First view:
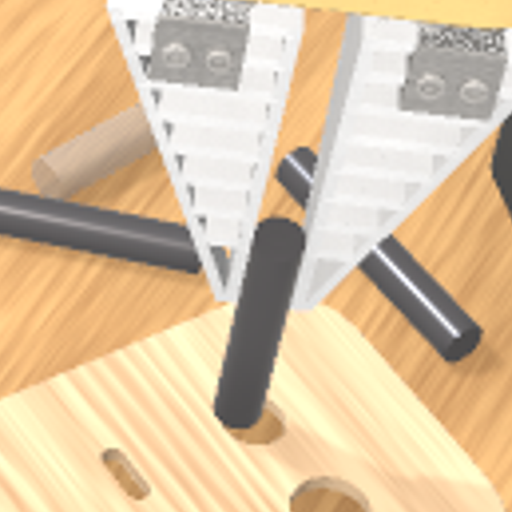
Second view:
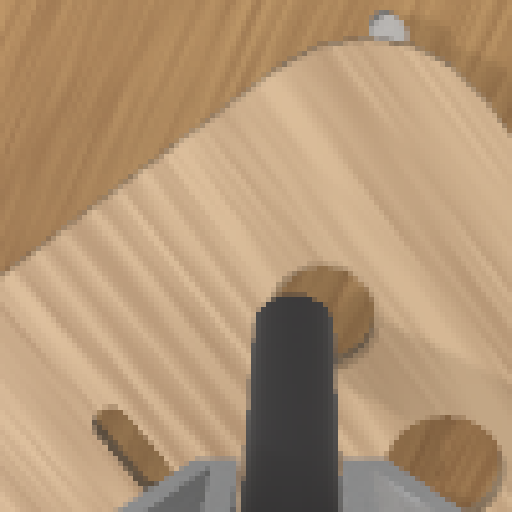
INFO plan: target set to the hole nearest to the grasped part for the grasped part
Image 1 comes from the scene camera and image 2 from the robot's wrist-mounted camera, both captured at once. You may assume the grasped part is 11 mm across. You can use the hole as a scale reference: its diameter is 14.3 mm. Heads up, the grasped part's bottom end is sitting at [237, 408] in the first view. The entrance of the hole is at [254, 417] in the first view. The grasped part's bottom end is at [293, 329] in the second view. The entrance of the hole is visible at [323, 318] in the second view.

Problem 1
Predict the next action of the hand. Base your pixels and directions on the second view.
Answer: Swing the grasped part's rear end 10 degrees towards the camera, pivoting on its tip. Shift the grasped part 4.2 mm right. Then guide it straight in.
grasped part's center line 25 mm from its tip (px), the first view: [252, 348]
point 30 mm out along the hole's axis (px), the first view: [273, 327]
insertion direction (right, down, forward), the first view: [-0.02, 0.60, 0.80]
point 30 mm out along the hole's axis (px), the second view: [325, 394]
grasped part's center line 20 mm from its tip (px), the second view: [292, 404]
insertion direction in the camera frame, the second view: [0.02, -0.22, 0.98]
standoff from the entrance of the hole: 3.3 mm
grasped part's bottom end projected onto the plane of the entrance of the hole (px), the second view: [293, 322]
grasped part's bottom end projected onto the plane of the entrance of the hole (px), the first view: [236, 417]
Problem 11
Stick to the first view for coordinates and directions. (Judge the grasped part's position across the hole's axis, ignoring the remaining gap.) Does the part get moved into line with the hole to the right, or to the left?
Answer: right
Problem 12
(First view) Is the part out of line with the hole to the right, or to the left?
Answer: left
